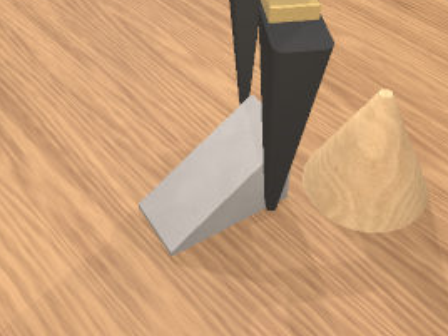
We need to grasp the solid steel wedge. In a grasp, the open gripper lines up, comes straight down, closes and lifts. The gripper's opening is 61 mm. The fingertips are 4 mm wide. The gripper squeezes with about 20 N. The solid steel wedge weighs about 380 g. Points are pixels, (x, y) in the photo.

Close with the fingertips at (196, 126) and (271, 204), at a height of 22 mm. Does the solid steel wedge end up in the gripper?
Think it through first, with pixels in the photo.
Way in: clear.
The fingers overlap it by 10 mm from their tips.
Width at the pads: 32 mm
Once gripped, the pads press on it head-on.
Weight: about 380 g
Center of mass: (230, 174), 1 mm horizontally from the middle of where it's gripped
The pads can hold that.
Answer: Yes
